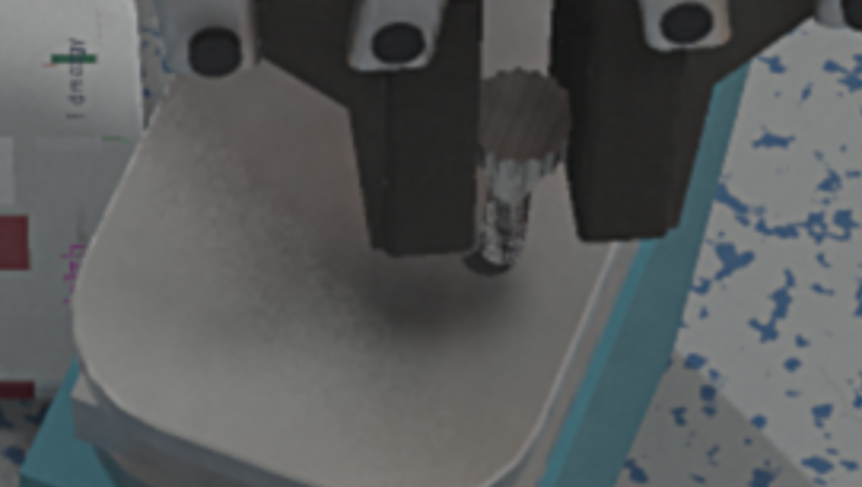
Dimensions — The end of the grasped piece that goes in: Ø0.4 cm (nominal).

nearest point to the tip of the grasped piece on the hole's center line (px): (490, 238)

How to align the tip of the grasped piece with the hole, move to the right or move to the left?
left

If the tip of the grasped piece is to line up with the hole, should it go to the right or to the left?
left
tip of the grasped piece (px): (502, 246)

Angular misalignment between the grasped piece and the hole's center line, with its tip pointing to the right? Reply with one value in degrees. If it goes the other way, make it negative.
-1
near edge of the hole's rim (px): (485, 276)
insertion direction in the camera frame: [0.05, 0.43, 0.90]
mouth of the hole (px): (488, 249)
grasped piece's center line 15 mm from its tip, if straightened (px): (510, 169)
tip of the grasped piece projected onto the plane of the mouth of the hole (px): (500, 257)
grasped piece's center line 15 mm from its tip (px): (512, 170)
